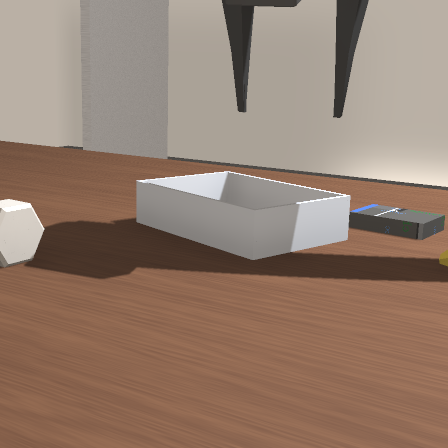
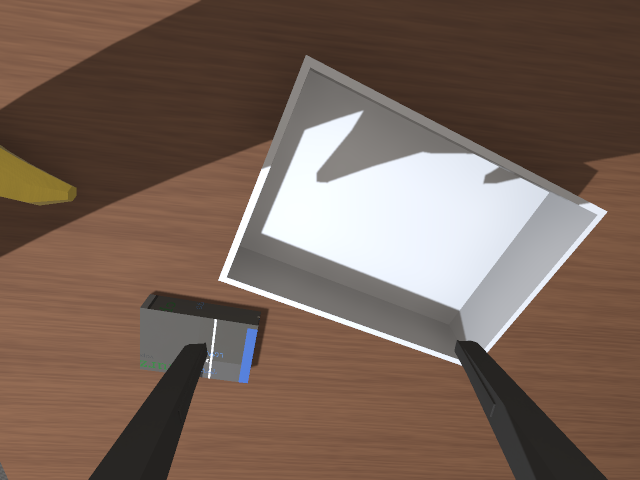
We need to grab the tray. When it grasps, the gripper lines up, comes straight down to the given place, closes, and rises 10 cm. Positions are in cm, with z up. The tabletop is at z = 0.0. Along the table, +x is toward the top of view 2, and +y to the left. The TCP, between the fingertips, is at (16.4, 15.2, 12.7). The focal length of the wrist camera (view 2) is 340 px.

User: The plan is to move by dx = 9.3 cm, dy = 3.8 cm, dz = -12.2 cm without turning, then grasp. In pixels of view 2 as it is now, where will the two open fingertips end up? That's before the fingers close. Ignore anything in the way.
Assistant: (175, 79) and (338, 82)

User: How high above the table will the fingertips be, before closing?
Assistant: 0.4 cm

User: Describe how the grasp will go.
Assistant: A finger hits the tray on the way in.
